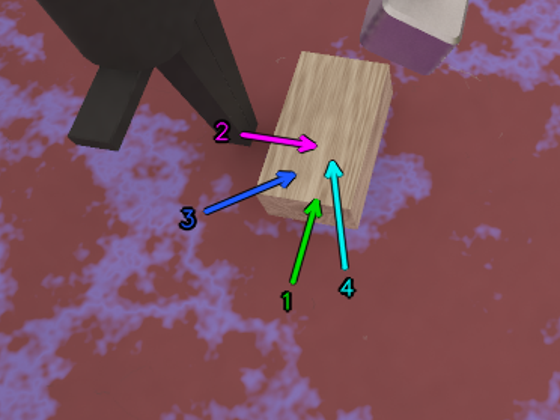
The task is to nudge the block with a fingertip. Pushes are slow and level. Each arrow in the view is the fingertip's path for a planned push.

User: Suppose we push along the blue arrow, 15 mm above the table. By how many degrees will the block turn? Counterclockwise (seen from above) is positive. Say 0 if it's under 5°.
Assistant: 17
